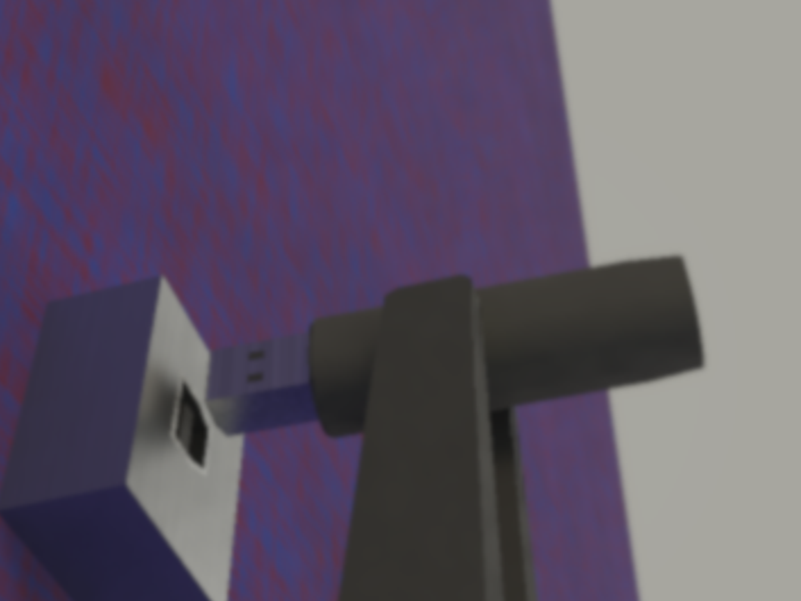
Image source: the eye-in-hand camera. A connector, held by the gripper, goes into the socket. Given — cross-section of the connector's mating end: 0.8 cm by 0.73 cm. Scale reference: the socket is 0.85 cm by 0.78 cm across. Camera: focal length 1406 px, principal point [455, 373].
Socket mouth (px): [192, 428]
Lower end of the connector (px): [216, 397]
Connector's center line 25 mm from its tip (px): [434, 358]
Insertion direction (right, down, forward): [-0.96, 0.20, 0.18]
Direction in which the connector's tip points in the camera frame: [-0.98, 0.18, 0.09]
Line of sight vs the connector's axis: 75°
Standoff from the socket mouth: 3 mm
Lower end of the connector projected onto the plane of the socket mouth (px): [194, 402]
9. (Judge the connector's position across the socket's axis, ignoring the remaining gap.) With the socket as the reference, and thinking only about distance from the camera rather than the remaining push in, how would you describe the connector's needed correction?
Closer to the camera
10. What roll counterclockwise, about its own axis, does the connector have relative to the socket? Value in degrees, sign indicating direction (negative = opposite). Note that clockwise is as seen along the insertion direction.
-2
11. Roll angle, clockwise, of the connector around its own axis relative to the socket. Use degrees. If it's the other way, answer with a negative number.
2
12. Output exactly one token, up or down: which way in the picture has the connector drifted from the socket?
up
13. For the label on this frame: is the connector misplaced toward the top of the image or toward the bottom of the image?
Top
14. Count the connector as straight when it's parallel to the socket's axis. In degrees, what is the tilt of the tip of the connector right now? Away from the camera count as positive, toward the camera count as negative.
-5°
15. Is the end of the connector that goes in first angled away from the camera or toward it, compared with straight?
toward
